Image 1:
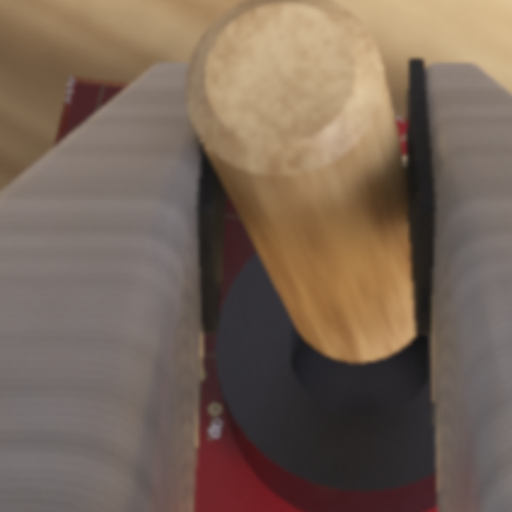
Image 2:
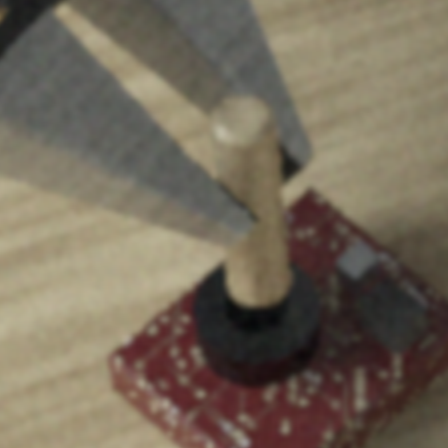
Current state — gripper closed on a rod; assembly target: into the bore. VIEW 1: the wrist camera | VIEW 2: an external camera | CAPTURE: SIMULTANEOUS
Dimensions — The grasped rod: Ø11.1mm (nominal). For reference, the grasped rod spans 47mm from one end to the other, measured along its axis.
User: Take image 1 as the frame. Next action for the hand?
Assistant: Tilt the rod's tail end 5 degrees to the right and 6 degrees away from the viewer, pivoting on its tip. Move the rod 1 mm toward the viewer. Then push it straight in.
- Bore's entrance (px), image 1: (362, 344)
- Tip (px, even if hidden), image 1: (360, 294)
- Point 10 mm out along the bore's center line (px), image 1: (361, 299)
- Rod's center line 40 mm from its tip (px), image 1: (295, 114)
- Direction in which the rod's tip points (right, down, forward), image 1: [0.12, 0.42, 0.90]
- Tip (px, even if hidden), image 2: (259, 286)
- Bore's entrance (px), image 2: (256, 306)
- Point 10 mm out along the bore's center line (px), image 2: (254, 279)
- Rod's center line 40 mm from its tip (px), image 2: (245, 141)
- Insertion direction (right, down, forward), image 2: [-0.05, 0.49, 0.87]
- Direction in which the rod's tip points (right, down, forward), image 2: [-0.01, 0.60, 0.80]
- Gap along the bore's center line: 8 mm
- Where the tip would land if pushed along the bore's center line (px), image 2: (261, 309)
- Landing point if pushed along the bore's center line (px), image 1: (361, 331)
